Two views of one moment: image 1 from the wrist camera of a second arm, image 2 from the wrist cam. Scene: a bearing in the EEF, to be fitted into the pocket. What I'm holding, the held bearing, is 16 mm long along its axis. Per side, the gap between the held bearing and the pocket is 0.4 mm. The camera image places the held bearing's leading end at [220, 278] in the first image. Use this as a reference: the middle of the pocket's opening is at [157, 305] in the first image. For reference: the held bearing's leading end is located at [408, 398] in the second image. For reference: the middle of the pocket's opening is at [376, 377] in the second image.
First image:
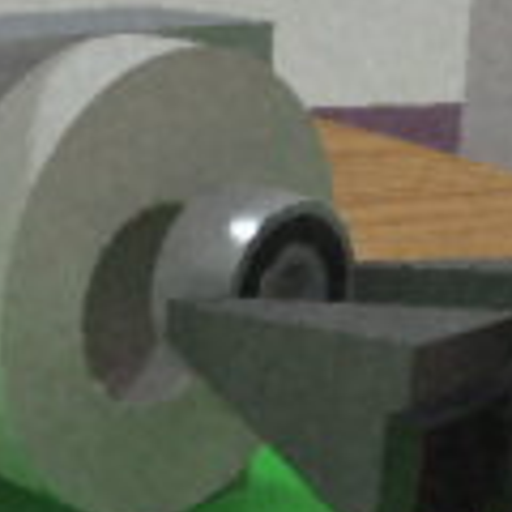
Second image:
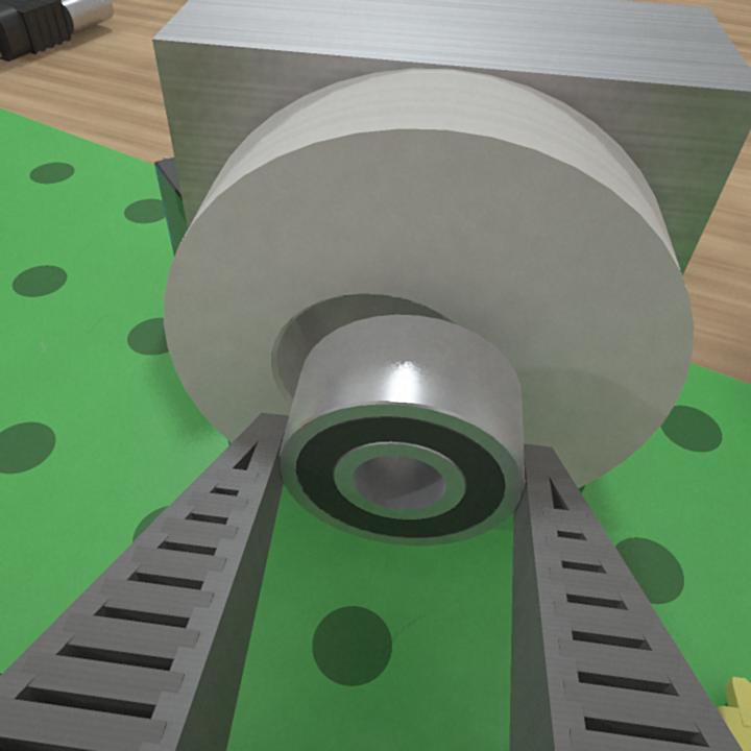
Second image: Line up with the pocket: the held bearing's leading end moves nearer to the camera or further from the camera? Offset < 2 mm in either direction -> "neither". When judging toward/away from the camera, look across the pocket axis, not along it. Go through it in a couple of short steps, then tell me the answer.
The second image: leading end at [408, 398], pocket at [376, 377]
The first image: leading end at [220, 278], pocket at [157, 305]
Let g be the gap along the axis, d the offset away from the second image's camera, and s the offset to the right in the second image
s ≈ 5.7 mm
In the second image it looks 2.3 mm out along the axis: 0.72 g + 0.69 d - 0.02 s = 2.3
In the first image it looks -7.5 mm across the axis (down is positive): 0.95 d - 0.32 s = -7.5
Solving: g = 9.1 mm, d = -6.0 mm
Final answer: further
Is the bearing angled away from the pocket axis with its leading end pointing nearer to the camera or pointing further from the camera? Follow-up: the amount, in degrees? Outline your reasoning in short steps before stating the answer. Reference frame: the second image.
If it were straight, the bearing would be seen about 48° from end-on
It's seen about 49° from end-on
Its back end leans 49 - 48 = 1° further from the camera, so its leading end points nearer to the camera
Final answer: nearer, 1 deg
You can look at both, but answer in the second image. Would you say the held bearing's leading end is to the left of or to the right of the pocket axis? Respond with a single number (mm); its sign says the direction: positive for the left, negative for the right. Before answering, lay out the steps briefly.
Leading end at [408, 398], pocket at [376, 377]
Gap along the axis ≈ 9.0 mm
Pushed straight in, it lands at [413, 357]
Its miss has a component of 33.7 px to the right
Scale that way ≈ 5.95 px/mm
Offset = 33.7 / 5.95 = 5.7 mm
Final answer: -5.7
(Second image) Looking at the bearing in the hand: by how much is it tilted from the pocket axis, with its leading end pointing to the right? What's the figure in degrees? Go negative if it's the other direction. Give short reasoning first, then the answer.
Leading end at [408, 398]
10 mm back along its center line: [403, 449]
If it were straight, that would be at [403, 448]
The difference has a component of 0.3 px to the left
At about 6.9 px/mm, that's 0.3 / 6.9 = 0.0 mm
Its back end leans asin(0.0 / 10) = 0° that way
Final answer: 0
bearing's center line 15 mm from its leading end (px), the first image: [287, 298]
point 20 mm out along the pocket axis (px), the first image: [245, 331]
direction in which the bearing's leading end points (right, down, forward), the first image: [-0.75, -0.29, 0.60]
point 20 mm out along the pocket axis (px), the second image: [361, 472]
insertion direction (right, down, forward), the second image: [0.11, -0.71, 0.69]
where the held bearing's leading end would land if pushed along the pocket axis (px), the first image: [182, 268]
